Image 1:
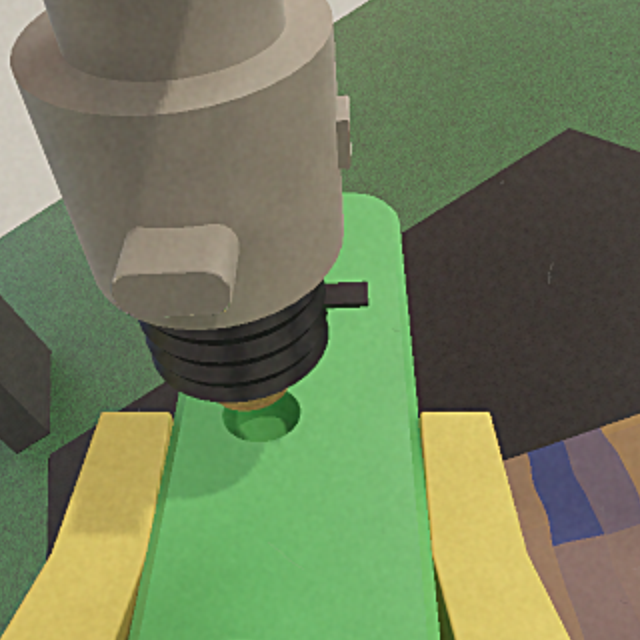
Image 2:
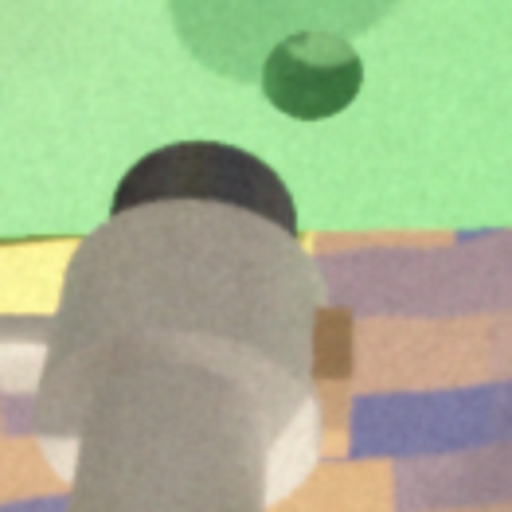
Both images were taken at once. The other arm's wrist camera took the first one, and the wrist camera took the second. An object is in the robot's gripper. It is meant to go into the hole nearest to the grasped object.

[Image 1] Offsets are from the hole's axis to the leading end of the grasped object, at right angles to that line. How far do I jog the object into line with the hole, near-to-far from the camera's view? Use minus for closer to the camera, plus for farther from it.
+10 mm
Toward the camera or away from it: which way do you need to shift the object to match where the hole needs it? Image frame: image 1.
Away
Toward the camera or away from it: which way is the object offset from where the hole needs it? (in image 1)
Toward
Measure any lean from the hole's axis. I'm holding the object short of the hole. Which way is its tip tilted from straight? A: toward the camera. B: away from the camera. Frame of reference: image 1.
B
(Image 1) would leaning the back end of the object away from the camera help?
yes
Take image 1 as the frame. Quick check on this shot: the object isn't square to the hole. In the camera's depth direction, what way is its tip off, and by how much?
Away from the camera, 2°
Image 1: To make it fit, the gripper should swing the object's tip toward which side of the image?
Left
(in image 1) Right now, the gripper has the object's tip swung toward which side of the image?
Right
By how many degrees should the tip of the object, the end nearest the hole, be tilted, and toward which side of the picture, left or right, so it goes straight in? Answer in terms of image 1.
3° to the left
